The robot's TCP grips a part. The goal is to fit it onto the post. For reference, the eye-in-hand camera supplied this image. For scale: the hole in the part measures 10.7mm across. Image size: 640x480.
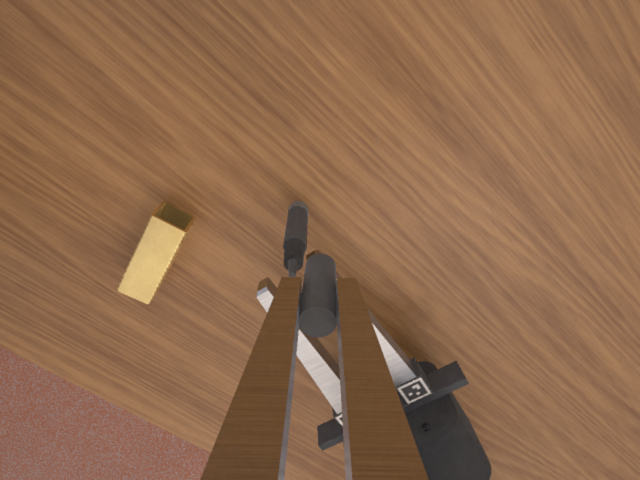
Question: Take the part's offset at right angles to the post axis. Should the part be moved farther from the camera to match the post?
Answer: Yes
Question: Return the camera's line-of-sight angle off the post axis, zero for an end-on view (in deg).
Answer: 33
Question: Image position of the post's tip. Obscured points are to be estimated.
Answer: (292, 275)
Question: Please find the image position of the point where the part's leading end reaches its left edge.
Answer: (305, 265)
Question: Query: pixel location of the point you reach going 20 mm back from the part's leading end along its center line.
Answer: (319, 294)
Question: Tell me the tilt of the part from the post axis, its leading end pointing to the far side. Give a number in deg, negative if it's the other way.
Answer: 1
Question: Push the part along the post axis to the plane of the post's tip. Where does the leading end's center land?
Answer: (320, 264)
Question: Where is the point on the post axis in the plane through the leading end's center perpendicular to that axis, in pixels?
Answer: (291, 277)
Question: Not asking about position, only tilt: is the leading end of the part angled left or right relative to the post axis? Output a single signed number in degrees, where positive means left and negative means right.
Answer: -3
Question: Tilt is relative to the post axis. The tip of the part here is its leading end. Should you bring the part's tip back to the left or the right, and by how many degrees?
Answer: The left, 3°
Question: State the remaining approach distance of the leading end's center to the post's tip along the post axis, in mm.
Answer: 1.4 mm
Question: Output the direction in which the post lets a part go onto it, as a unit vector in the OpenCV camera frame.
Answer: [-0.01, -0.47, 0.88]
